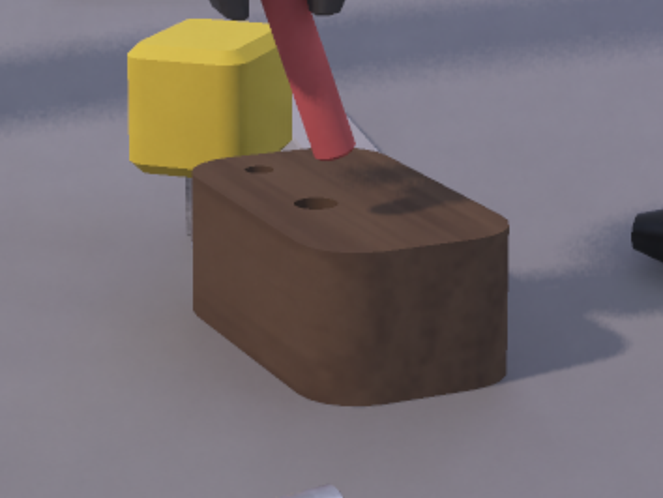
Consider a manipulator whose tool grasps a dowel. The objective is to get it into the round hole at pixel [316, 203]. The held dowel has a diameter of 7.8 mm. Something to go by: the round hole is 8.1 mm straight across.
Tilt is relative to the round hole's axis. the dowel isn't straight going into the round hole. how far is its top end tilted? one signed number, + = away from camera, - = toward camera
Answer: -5°
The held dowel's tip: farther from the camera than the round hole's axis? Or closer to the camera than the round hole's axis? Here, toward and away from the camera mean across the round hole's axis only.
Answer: closer
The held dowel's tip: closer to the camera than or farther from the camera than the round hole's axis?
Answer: closer
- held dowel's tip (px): (336, 153)
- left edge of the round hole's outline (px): (293, 203)
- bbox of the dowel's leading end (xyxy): [319, 145, 352, 161]
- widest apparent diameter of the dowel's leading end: 35 px
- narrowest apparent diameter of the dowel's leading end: 11 px
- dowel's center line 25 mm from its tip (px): (292, 25)
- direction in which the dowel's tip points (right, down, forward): [0.31, 0.91, 0.28]
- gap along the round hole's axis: 12.3 mm
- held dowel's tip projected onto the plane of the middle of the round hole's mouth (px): (336, 220)
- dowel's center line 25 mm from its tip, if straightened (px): (336, 16)
